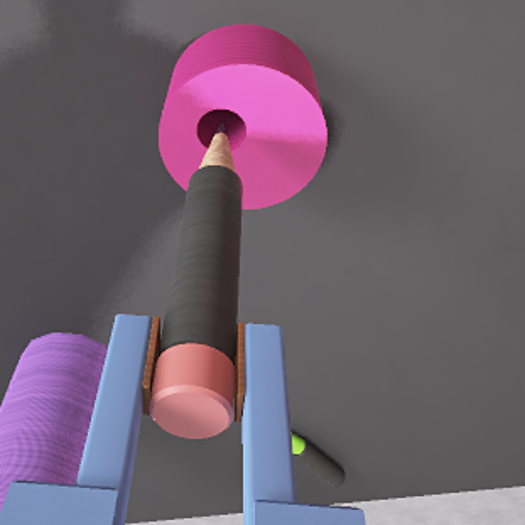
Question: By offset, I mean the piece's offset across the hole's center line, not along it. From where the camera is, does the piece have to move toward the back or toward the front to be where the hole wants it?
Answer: back
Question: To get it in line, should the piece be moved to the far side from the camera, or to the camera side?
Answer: To the far side from the camera, 7 mm.
